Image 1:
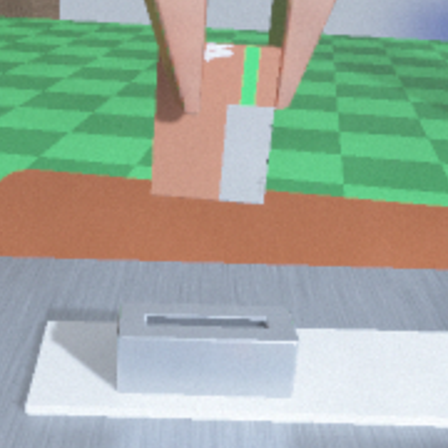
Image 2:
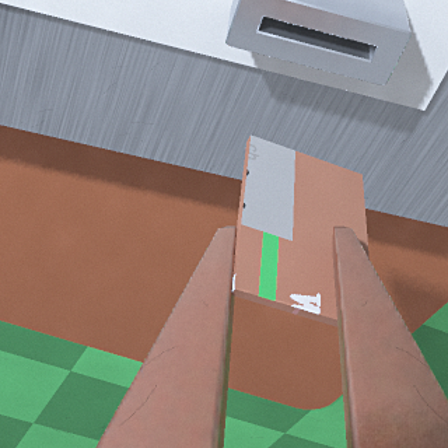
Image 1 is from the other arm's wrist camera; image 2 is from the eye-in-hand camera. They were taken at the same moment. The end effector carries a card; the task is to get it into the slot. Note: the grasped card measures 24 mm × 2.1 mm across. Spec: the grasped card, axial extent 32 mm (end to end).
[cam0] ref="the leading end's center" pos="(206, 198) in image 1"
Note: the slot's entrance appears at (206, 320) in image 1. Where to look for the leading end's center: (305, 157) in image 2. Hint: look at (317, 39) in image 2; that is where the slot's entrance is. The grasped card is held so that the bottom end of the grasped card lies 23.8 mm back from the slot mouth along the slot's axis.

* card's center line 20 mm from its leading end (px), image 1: (214, 105)
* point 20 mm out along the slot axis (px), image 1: (212, 234)
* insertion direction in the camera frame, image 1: [-0.02, 0.90, 0.43]
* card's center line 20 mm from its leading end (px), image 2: (304, 246)
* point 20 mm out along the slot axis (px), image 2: (320, 102)
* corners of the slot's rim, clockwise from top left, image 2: (263, 17), (377, 47), (370, 61), (258, 31)
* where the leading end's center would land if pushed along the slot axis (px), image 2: (304, 78)
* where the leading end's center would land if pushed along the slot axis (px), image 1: (200, 296)
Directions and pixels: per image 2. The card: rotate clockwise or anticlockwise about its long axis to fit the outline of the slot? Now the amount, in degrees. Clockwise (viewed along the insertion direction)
7.3° anticlockwise
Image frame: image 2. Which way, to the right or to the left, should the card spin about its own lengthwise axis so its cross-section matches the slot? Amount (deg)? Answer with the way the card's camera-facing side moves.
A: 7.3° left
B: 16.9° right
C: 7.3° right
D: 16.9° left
A
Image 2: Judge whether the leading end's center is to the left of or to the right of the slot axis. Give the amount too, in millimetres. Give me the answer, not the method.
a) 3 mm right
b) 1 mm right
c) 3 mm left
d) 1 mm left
c
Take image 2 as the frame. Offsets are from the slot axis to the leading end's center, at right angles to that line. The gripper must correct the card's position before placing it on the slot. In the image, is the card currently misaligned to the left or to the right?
To the left
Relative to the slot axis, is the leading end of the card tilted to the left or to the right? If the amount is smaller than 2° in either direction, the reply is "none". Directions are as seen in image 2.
none
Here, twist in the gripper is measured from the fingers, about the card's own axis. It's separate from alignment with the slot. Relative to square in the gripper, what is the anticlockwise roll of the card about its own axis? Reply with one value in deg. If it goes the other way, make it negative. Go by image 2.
-24.6
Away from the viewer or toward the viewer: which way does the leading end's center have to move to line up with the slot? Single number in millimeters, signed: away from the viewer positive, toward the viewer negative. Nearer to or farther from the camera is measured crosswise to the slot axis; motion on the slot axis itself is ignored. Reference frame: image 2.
-11
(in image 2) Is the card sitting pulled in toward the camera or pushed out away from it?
Pushed out away from the camera, 11 mm.
